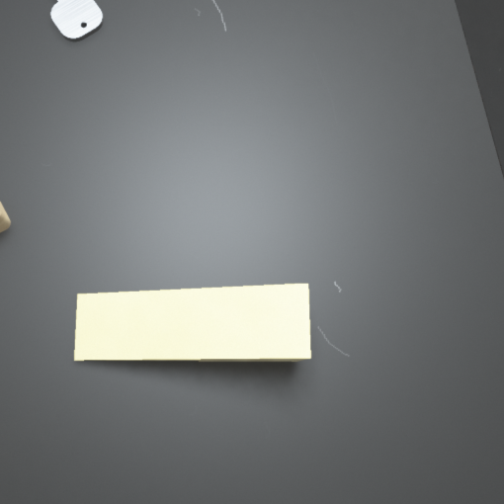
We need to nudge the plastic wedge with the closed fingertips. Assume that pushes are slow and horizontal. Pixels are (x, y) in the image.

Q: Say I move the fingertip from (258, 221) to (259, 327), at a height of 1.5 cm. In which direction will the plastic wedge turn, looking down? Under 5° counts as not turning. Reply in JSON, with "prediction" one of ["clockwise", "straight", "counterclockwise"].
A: {"prediction": "clockwise"}
